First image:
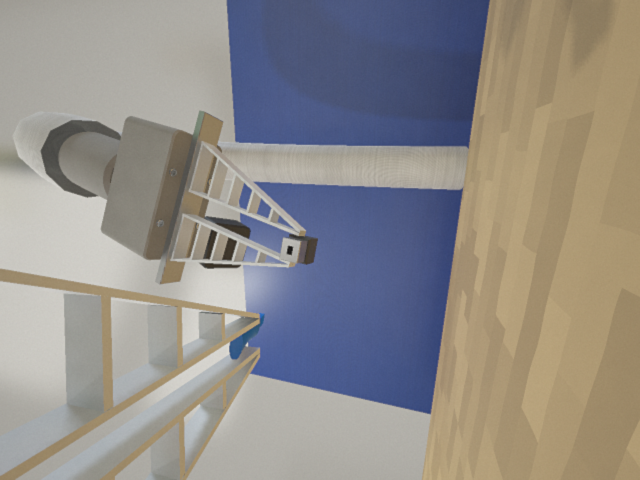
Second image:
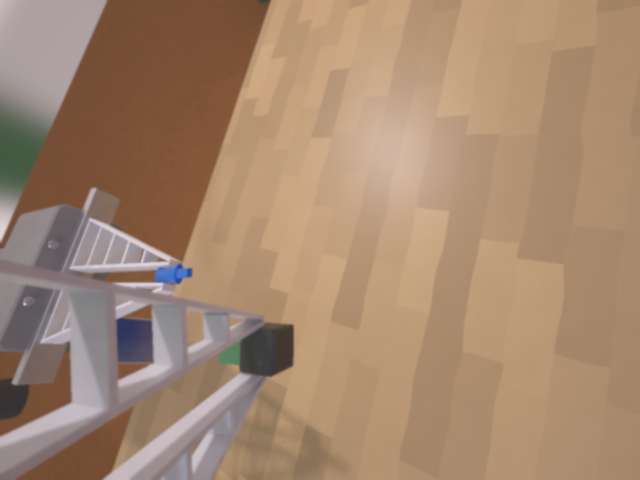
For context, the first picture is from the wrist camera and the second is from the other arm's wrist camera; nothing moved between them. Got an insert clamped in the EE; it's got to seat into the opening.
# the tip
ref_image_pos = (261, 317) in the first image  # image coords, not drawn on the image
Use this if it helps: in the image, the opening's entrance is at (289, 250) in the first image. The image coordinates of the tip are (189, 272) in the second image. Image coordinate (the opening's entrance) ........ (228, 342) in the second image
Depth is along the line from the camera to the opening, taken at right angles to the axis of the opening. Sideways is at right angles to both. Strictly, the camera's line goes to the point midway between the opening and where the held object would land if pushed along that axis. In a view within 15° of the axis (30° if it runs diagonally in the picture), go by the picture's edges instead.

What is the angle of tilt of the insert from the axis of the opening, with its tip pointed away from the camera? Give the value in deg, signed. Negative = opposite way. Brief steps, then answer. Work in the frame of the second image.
Tip at (189, 272)
20 mm back along its center line: (168, 275)
If it were straight, that would be at (160, 273)
The difference has a component of 8.2 px away from the camera
At about 1.91 px/mm, that's 8.2 / 1.91 = 4.3 mm
Its rear end leans asin(4.3 / 20) = 12° that way, so its tip points towards the camera
So: -12
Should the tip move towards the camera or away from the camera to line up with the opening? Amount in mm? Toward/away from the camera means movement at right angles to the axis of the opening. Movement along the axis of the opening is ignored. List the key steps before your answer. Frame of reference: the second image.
The second image: tip at (189, 272), opening at (228, 342)
The first image: tip at (261, 317), opening at (289, 250)
Let g be the gap along the axis, d the offset away from the second image's camera, and s the offset downward in the second image
s ≈ -27.2 mm
In the second image it looks 22.5 mm out along the axis: 0.74 g - 0.66 d - 0.1 s = 22.5
In the first image it looks 15.8 mm out along the axis: 0.38 g - 0.9 d - 0.23 s = 15.8
Solving: g = 27.7 mm, d = 1.1 mm
So: 1.1 mm towards
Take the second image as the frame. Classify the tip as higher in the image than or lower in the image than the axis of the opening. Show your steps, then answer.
Tip at (189, 272), opening at (228, 342)
Gap along the axis ≈ 27.4 mm
Pushed straight in, it lands at (237, 271)
Its miss has a component of 72.0 px up in the image
Scale that way ≈ 2.64 px/mm
Offset = 72.0 / 2.64 = 27.3 mm
So: Higher
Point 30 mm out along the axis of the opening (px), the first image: (262, 254)
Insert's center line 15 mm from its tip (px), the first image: (250, 329)
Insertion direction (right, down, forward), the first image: [0.28, -0.02, 0.96]
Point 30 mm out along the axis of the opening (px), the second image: (174, 336)
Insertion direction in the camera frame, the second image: [0.90, -0.07, -0.43]
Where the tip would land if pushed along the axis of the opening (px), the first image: (286, 302)
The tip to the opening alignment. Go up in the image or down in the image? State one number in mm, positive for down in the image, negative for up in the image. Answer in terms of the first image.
-24.7
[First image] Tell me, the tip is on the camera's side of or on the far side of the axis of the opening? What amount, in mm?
11.4 mm to the far side
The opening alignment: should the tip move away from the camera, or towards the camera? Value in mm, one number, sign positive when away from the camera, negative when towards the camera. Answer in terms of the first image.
-11.4
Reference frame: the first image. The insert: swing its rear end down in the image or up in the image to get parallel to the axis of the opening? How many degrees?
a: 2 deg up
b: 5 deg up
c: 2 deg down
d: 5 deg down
b
